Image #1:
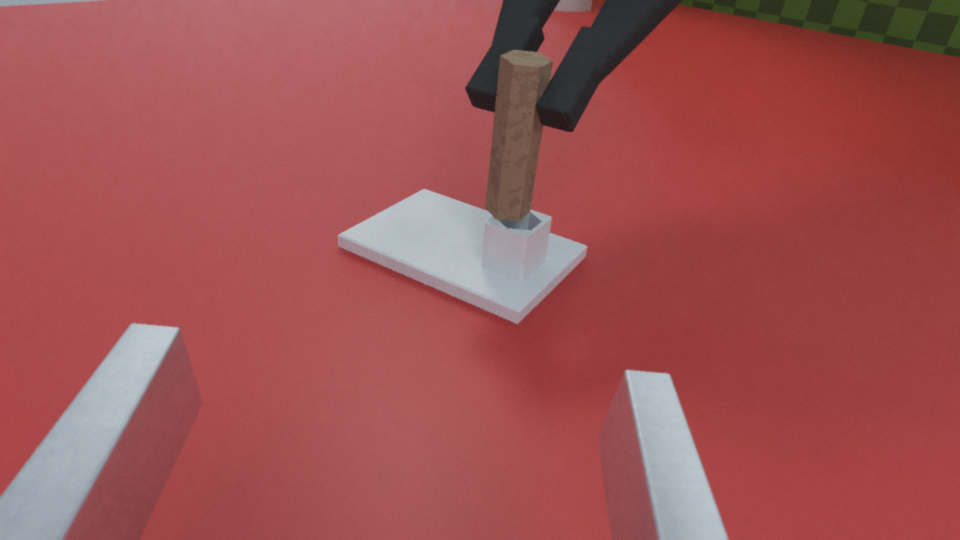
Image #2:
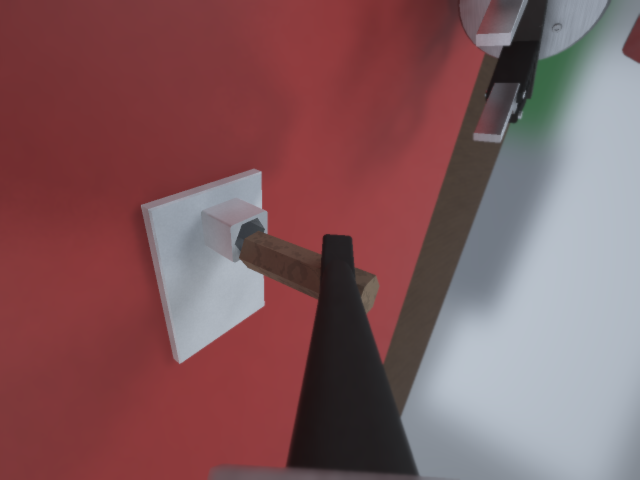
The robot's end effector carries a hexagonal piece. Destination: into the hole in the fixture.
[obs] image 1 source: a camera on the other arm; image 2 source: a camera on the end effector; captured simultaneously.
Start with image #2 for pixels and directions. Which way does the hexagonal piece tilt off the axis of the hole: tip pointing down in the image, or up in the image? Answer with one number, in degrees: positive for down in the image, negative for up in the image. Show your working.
Tip at [253, 249]
50 mm back along its center line: [366, 296]
If it were straight, that would be at [360, 308]
The difference has a component of 12.8 px up in the image
At about 3.13 px/mm, that's 12.8 / 3.13 = 4.1 mm
Its tail end leans asin(4.1 / 50) = 5° that way, so its tip points down in the image
Answer: 5

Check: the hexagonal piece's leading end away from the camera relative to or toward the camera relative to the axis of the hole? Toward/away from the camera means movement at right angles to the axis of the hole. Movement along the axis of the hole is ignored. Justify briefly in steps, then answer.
Image #2: tip at [253, 249], hole at [250, 236]
Image #1: tip at [507, 210], hole at [518, 219]
Let g be the gap along the axis, d the offset away from image #2's camera, and s the offset downward in image #2
s ≈ 3.9 mm
In image #2 it looks 3.3 mm out along the axis: 0.76 g + 0.65 d - 0.01 s = 3.3
In image #1 it looks -4.2 mm across the axis (right is positive): -0.94 d - 0.35 s = -4.2
Solving: g = 1.8 mm, d = 3.0 mm
Answer: Away

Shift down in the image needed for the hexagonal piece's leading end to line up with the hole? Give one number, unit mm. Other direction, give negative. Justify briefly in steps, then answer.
Tip at [253, 249], hole at [250, 236]
Gap along the axis ≈ 1.8 mm
Pushed straight in, it lands at [250, 247]
Its miss has a component of 10.1 px down in the image
Scale that way ≈ 2.58 px/mm
Offset = 10.1 / 2.58 = 3.9 mm
Answer: -3.9
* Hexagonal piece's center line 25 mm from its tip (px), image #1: [516, 141]
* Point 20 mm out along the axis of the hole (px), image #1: [525, 163]
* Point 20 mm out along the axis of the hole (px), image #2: [288, 256]
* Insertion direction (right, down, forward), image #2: [-0.78, -0.36, 0.50]
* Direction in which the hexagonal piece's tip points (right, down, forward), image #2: [-0.82, -0.29, 0.49]
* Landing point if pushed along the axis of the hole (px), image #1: [507, 214]

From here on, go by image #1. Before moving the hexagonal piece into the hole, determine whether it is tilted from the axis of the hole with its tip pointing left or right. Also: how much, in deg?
1° left

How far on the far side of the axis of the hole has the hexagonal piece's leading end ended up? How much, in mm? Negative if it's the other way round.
2.7

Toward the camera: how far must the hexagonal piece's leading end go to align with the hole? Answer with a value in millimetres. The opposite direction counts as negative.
2.7
